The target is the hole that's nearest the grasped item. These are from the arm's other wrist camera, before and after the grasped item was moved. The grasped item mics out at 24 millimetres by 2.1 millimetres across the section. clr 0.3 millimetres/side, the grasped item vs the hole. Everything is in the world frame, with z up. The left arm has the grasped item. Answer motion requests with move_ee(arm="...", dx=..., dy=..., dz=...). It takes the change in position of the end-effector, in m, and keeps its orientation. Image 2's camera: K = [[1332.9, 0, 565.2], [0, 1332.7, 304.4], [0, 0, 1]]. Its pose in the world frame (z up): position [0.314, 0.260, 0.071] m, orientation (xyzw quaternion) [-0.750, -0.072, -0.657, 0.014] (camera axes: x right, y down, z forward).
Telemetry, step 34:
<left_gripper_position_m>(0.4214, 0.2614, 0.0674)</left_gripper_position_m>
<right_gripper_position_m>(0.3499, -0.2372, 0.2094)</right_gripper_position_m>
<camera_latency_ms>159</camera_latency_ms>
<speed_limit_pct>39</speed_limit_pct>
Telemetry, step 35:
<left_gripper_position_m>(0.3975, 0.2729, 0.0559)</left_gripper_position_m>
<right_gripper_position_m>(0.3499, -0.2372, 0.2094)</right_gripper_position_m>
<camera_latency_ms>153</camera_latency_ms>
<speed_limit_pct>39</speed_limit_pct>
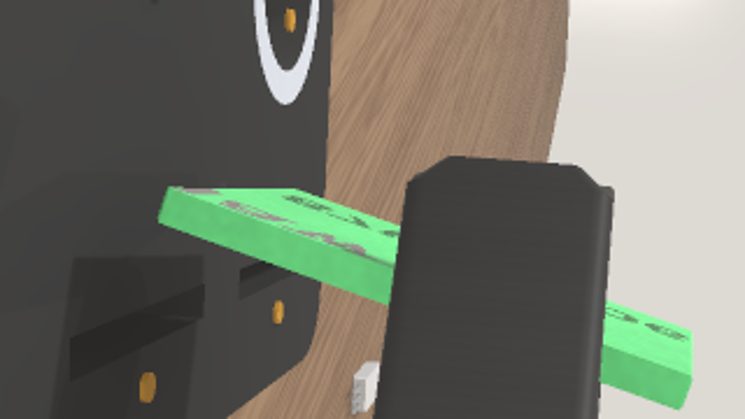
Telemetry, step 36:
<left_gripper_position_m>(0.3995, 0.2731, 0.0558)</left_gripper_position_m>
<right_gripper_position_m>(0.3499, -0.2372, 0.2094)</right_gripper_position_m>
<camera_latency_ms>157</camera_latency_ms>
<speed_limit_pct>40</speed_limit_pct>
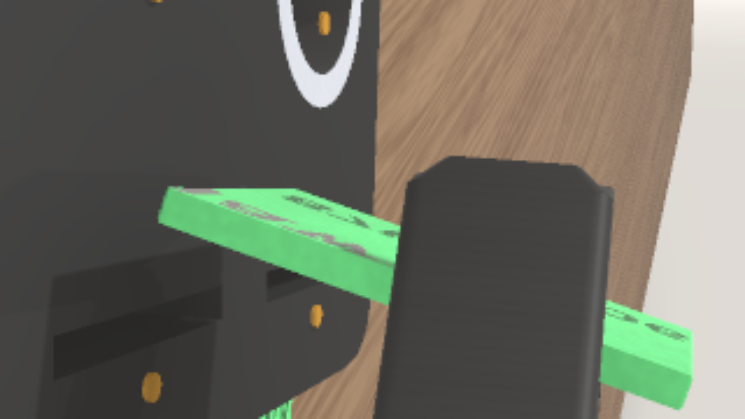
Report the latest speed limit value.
40%

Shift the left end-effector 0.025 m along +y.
move_ee(arm="left", dx=0.0000, dy=0.0250, dz=0.0000)

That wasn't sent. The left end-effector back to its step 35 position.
move_ee(arm="left", dx=-0.0020, dy=-0.0002, dz=0.0001)
